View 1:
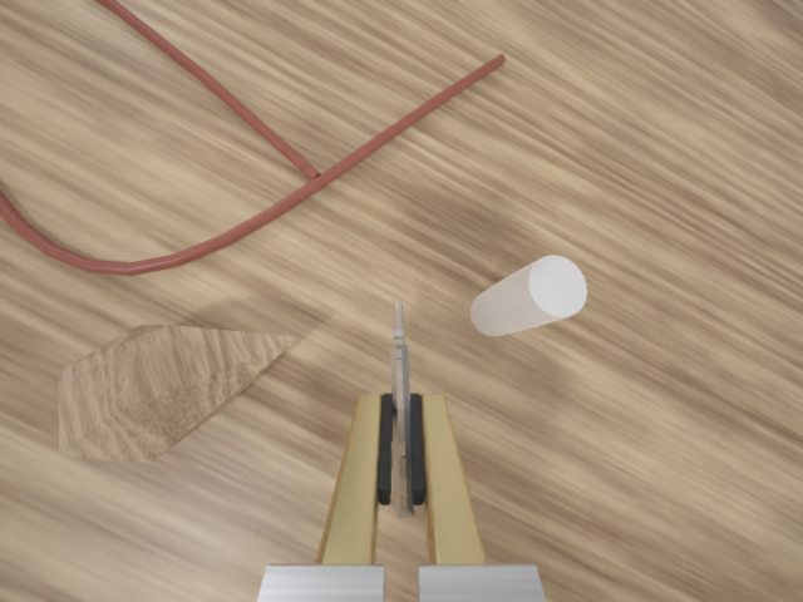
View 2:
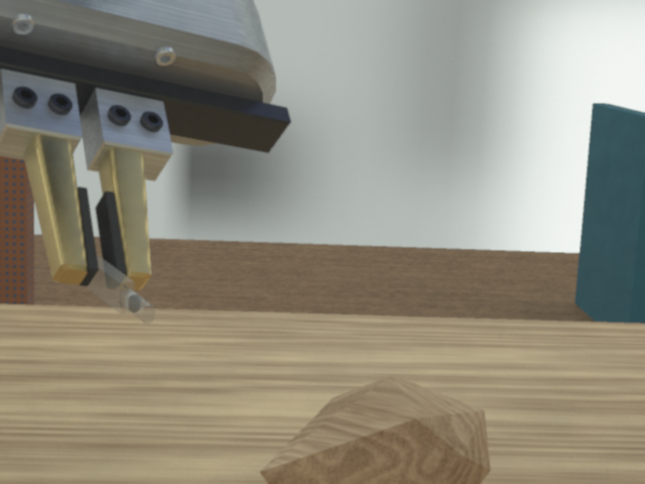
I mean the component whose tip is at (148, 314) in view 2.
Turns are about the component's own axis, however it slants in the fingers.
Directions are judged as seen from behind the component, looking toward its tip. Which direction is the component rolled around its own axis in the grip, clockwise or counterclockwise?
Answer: clockwise

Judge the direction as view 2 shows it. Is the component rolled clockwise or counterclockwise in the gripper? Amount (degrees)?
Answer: counterclockwise, 13 degrees

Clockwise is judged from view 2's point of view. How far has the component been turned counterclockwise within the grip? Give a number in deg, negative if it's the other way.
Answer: 13

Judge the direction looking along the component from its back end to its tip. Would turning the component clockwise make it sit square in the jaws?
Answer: no
